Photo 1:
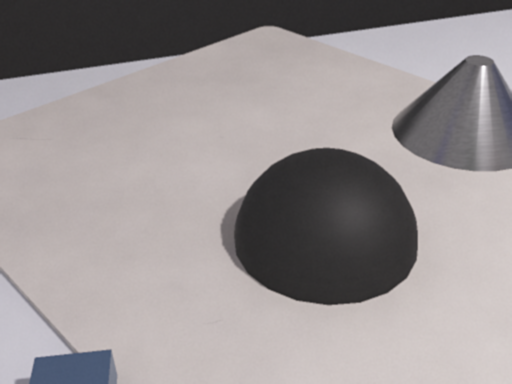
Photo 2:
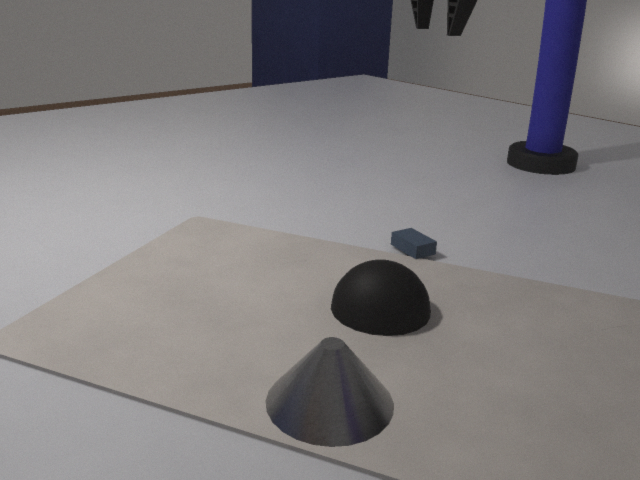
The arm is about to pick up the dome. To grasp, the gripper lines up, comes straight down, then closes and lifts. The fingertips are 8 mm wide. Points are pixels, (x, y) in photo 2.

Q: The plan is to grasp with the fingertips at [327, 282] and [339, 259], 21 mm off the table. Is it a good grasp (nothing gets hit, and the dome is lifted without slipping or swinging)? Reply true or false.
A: false
